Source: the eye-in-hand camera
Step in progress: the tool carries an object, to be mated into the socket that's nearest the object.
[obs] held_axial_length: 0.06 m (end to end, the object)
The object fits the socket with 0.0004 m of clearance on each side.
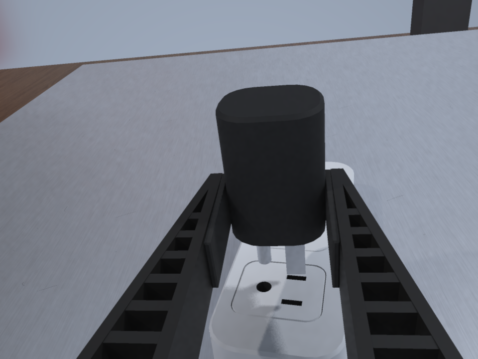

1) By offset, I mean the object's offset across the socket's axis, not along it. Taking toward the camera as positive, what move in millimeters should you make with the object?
2.1 mm
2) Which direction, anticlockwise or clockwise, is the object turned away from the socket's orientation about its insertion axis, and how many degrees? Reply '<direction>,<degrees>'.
anticlockwise,8
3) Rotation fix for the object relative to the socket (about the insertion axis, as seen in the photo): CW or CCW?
CW
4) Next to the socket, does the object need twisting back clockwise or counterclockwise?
clockwise
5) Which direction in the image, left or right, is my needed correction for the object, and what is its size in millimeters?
Left, 1.2 mm
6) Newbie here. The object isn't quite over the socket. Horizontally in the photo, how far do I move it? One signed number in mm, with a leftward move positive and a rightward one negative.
+1.2 mm
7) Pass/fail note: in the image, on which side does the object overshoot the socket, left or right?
Right
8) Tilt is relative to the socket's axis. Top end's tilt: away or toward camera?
toward
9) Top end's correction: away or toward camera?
away
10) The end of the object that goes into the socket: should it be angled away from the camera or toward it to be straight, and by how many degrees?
Toward the camera, 3°
